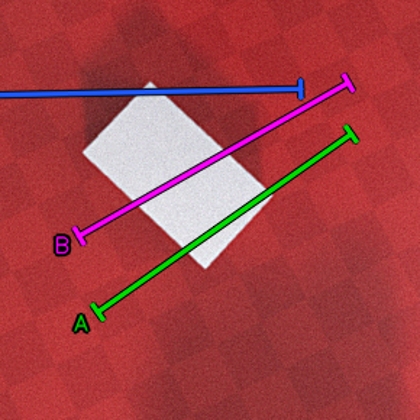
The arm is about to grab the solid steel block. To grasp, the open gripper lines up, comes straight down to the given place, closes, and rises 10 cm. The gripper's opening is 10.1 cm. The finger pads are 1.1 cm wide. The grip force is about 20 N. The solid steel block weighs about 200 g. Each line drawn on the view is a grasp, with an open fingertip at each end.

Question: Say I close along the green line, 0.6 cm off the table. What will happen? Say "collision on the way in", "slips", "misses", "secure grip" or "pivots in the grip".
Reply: secure grip
